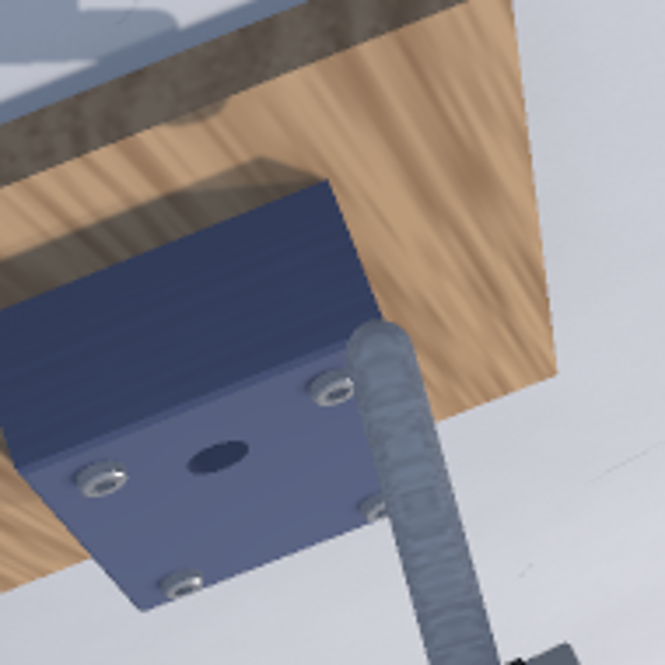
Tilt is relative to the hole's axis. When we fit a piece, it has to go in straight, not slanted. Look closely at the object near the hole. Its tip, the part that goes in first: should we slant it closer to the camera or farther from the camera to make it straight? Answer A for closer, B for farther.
B

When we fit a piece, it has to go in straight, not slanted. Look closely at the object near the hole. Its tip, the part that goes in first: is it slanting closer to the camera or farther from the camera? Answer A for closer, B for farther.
A

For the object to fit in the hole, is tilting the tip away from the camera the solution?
Yes

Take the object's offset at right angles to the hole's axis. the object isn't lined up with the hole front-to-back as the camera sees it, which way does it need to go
back, away from the camera

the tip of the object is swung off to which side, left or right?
right

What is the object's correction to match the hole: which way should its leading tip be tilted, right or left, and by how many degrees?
Left, 5 degrees

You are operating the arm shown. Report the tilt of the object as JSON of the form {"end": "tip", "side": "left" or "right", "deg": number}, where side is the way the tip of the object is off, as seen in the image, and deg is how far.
{"end": "tip", "side": "right", "deg": 5}

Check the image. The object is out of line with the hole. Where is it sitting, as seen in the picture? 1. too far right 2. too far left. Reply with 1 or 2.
1

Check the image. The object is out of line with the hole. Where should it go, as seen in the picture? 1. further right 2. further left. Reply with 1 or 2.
2
